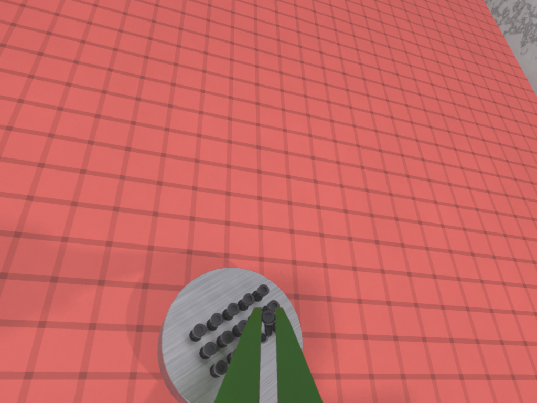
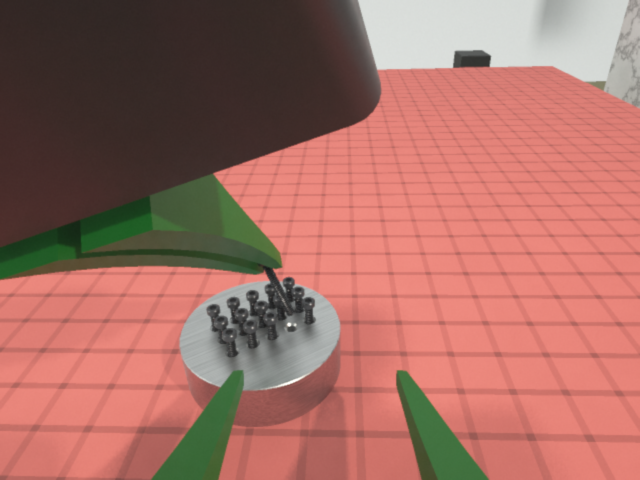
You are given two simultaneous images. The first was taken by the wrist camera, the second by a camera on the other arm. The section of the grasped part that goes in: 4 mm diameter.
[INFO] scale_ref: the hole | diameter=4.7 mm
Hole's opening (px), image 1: (263, 337)
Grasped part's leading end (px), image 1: (268, 333)
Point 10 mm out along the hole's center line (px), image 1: (269, 333)
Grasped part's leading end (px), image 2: (291, 313)
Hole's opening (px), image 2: (291, 327)
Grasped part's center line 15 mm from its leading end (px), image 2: (278, 288)
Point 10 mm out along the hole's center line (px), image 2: (290, 310)
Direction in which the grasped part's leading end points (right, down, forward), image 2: [0.35, 0.82, 0.46]
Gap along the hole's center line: 8 mm
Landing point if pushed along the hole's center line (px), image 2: (292, 326)
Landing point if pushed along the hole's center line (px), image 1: (263, 336)
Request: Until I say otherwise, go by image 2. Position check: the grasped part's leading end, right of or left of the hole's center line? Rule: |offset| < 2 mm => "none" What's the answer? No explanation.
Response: none
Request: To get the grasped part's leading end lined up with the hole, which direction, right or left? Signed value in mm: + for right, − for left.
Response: 0
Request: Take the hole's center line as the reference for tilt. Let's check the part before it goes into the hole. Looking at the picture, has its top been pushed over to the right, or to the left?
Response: Left
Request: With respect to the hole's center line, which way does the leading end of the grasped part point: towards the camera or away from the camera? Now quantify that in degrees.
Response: 3.7° towards
